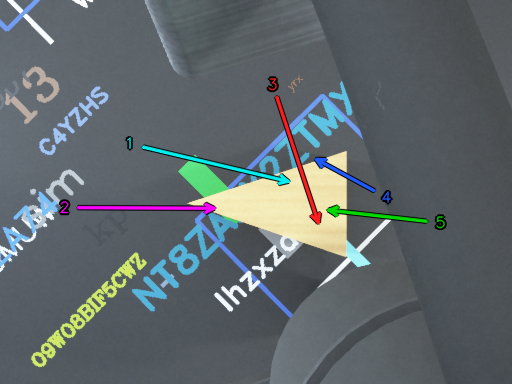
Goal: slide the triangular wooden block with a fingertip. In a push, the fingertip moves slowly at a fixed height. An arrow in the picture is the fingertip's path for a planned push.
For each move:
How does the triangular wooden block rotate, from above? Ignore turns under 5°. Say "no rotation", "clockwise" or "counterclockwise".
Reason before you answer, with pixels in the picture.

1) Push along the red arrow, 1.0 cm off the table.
Center of mass: (290, 203)
Path: (276, 97) to (318, 222)
Looking along the push, its line passes 0.8 cm left of the center of mass.
Pushing on the left turns it clockwise.
Answer: clockwise
